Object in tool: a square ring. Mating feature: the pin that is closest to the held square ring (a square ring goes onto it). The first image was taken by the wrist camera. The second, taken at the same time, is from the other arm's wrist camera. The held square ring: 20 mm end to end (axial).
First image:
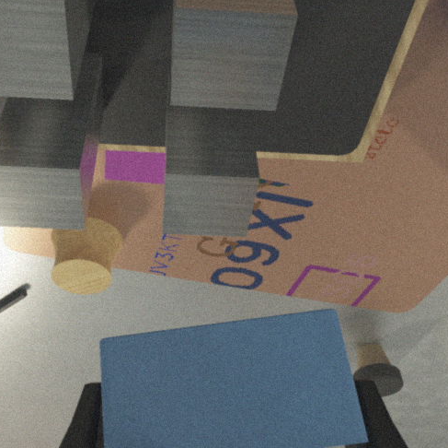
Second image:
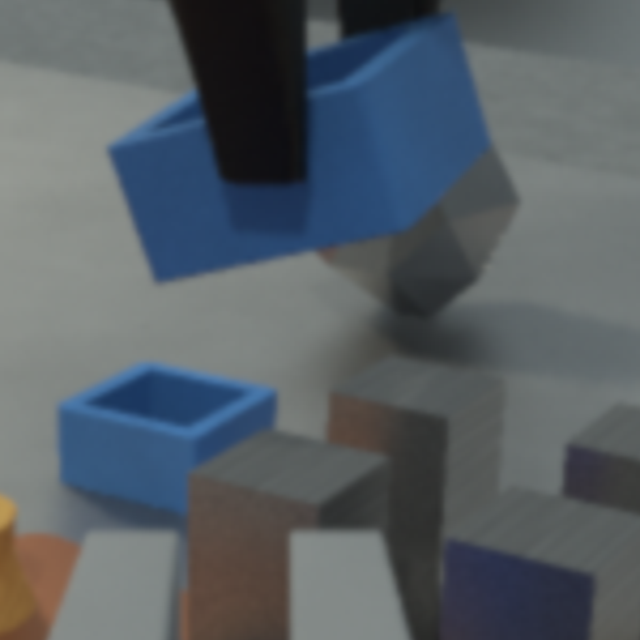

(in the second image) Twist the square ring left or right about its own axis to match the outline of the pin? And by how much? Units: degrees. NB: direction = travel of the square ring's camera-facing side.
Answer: Left, 8°
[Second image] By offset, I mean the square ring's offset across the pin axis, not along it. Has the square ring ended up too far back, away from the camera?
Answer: No
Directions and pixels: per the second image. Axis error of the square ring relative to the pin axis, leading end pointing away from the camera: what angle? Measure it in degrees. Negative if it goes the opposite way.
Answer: -2
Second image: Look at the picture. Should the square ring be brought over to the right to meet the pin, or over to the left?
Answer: left
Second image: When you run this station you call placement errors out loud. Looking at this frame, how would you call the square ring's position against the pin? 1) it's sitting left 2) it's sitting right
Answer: 2
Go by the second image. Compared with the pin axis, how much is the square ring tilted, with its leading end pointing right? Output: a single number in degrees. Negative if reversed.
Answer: 19
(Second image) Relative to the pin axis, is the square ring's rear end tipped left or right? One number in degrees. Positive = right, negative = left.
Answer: -19
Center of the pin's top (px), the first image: (208, 207)
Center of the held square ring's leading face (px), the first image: (217, 343)
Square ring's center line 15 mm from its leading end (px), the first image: (229, 428)
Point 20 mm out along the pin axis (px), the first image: (211, 273)
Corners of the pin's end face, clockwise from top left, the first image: (165, 173), (259, 178), (246, 237), (162, 233)
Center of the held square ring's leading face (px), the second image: (327, 212)
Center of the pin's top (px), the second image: (290, 464)
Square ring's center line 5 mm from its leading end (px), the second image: (316, 179)
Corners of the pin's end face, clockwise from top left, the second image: (188, 472), (265, 427), (390, 456), (318, 505)
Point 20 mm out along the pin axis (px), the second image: (293, 338)
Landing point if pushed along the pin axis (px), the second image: (319, 471)
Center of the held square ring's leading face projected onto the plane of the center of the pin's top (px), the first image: (210, 193)
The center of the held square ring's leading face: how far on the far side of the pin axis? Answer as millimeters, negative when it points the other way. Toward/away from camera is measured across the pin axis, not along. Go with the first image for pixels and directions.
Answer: -5
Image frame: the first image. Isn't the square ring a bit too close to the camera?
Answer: Yes
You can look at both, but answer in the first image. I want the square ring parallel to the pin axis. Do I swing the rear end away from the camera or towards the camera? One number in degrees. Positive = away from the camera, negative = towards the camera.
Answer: -19
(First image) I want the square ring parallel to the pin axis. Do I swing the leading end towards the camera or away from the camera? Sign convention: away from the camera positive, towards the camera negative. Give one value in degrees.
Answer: 19
